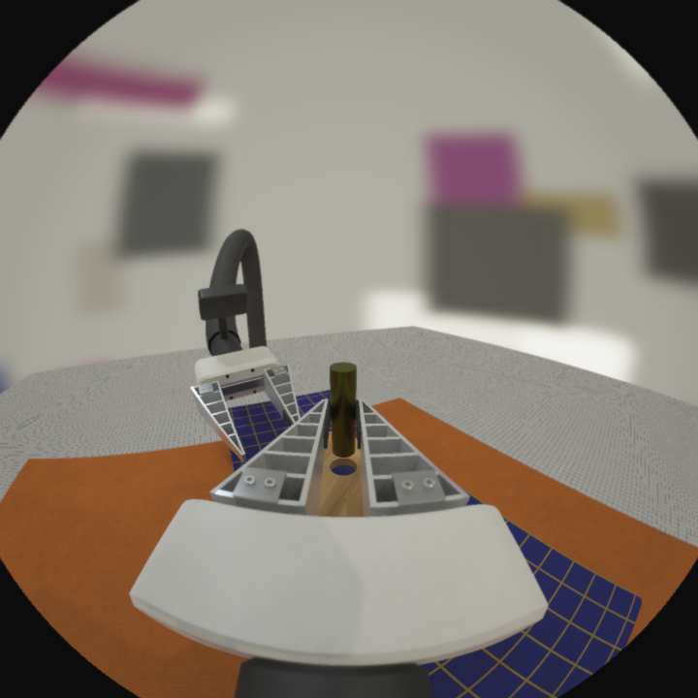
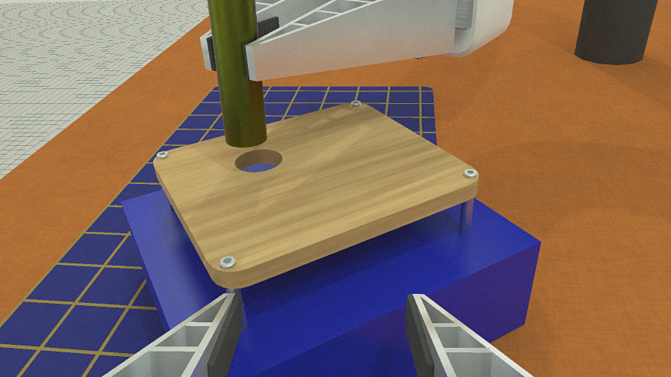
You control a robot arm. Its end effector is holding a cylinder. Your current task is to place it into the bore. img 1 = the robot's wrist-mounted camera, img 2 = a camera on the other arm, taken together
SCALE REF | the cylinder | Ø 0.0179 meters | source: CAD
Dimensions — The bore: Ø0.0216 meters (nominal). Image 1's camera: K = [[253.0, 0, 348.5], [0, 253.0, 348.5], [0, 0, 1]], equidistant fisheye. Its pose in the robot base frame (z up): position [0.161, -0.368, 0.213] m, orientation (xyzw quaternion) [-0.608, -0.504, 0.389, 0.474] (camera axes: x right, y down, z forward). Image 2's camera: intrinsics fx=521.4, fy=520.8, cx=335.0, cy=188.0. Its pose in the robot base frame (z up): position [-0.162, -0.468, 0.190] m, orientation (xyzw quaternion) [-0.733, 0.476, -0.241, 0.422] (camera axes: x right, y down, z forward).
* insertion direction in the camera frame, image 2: [0.05, 0.85, 0.53]
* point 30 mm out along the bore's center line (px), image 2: (249, 98)
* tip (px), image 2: (246, 139)
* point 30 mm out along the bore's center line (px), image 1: (343, 436)
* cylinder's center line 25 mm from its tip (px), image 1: (343, 424)
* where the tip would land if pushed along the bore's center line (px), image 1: (343, 462)
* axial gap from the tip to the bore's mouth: 13.0 mm
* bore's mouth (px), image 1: (343, 466)
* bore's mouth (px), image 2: (258, 160)
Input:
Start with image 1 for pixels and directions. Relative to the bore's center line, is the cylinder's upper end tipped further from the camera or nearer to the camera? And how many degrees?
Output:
3.1° nearer
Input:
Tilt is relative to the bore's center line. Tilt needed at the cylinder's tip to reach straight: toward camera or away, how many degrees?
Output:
Toward, 3.1°
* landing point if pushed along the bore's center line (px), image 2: (250, 165)
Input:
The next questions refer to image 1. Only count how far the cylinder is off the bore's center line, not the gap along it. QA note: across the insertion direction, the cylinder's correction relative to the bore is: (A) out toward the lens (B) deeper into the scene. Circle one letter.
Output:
A
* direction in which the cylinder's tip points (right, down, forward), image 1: [0.00, 0.95, 0.30]
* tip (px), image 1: (343, 450)
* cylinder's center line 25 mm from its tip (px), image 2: (240, 83)
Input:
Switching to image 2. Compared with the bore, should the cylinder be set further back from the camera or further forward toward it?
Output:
Further back
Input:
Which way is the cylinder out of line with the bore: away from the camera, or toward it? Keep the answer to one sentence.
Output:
It is out of line toward the camera.
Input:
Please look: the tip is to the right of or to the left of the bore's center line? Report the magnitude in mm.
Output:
3.9 mm left
